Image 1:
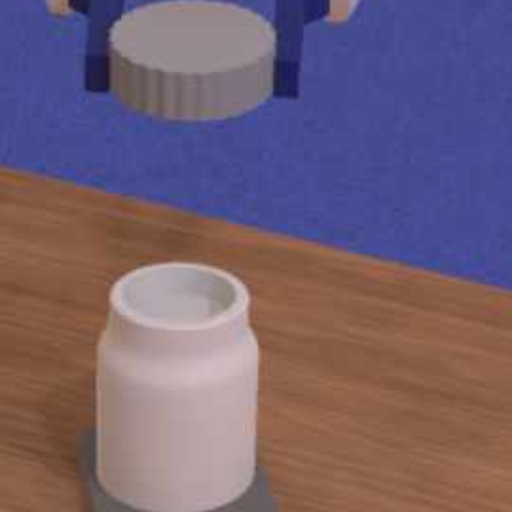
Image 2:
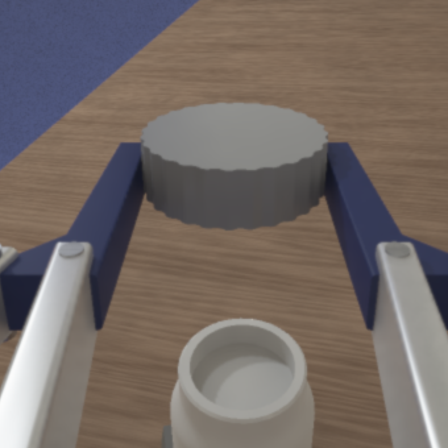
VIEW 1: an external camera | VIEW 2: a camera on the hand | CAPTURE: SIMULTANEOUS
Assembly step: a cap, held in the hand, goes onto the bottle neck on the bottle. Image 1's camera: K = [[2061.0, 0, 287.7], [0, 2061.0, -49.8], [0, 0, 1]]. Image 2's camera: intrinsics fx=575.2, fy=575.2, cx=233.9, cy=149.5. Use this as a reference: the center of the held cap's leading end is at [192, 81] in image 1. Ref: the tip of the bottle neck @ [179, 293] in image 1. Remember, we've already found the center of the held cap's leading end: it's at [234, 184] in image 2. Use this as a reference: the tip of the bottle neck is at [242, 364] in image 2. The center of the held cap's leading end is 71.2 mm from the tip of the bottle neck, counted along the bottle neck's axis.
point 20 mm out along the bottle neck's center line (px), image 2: [242, 320]

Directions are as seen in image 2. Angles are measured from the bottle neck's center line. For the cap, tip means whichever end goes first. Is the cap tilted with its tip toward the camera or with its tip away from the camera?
It's tilted 5.8° with its tip toward the camera.

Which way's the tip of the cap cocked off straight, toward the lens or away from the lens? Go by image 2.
Toward

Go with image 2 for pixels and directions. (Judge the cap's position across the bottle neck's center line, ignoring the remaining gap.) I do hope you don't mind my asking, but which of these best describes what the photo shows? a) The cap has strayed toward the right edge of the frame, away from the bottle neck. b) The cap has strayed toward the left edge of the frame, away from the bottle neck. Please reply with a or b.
b

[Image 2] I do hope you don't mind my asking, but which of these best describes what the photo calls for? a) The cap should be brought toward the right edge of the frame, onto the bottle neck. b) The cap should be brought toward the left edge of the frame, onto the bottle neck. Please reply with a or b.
a
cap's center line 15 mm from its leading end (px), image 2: [234, 133]
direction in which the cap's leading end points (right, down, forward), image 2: [0.00, 0.92, 0.39]
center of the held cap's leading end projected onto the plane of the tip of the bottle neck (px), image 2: [235, 363]
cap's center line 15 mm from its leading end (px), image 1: [192, 37]

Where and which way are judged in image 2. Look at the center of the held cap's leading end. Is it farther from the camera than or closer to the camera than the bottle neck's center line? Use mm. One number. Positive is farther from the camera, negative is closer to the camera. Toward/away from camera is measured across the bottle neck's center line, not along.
+0.1

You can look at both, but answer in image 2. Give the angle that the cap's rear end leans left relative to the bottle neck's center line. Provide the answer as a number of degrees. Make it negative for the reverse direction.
-0.3
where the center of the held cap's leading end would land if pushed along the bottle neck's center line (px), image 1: [186, 294]
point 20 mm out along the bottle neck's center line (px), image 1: [180, 235]

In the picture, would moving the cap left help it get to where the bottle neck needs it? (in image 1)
Yes

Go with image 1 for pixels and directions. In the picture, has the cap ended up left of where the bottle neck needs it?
No
